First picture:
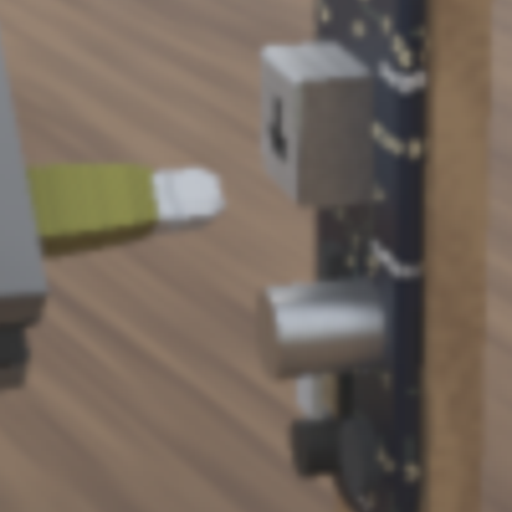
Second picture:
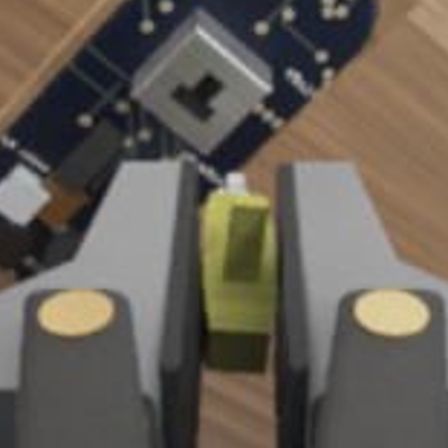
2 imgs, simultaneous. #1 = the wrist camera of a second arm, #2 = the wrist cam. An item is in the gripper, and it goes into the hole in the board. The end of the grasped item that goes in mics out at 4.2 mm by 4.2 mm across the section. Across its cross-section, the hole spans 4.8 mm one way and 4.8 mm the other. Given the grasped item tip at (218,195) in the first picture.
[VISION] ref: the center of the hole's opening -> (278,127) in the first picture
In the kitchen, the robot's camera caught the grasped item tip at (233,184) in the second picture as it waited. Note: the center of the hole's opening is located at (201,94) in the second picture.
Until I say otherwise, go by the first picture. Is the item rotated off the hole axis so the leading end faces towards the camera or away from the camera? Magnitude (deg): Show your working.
If it were straight, the item would be seen about 76° from end-on
It's seen about 75° from end-on
Its tail end leans 76 - 75 = 1° towards the camera, so its leading end points away from the camera
Final answer: Away, 1°

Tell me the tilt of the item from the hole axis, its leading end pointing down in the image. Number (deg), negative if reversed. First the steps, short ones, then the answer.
Leading end at (218,195)
10 mm back along its center line: (93,208)
If it were straight, that would be at (93,207)
The difference has a component of 0.5 px down in the image
At about 12.87 px/mm, that's 0.5 / 12.87 = 0.0 mm
Its tail end leans asin(0.0 / 10) = 0° that way
Final answer: 0

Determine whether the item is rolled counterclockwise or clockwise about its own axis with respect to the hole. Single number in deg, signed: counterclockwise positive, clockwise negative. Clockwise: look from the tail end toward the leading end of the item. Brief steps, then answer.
Across its leading end, its midline runs from (215,178) to (221,212)
Matched to the hole, that would run from (218,178) to (218,212)
So it's rolled about 36° counterclockwise
Final answer: 36

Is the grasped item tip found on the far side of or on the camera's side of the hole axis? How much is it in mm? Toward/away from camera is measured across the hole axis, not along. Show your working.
The first picture: leading end at (218,195), hole at (278,127)
The second picture: leading end at (233,184), hole at (201,94)
Let g be the gap along the axis, d the offset away from the first picture's camera, and s the offset downward in the first picture
s ≈ 5.0 mm
In the first picture it looks 5.2 mm out along the axis: 0.96 g + 0.26 d = 5.2
In the second picture it looks 4.0 mm across the axis (right is positive): -0.94 d - 0.34 s = 4.0
Solving: g = 7.1 mm, d = -6.1 mm
Final answer: Camera's side, 6.1 mm
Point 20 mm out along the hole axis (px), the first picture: (36,148)
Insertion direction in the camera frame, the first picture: [0.94, -0.10, 0.33]
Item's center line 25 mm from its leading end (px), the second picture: (237,334)
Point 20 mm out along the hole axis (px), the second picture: (195,186)
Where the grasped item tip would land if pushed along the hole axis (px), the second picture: (233,153)
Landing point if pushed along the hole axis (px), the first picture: (304,187)

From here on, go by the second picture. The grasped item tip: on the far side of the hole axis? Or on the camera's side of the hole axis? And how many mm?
Far side, 7.0 mm

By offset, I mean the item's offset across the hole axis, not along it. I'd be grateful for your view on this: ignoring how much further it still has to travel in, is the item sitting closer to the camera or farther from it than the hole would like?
farther

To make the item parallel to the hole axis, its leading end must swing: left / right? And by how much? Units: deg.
Right, 1°
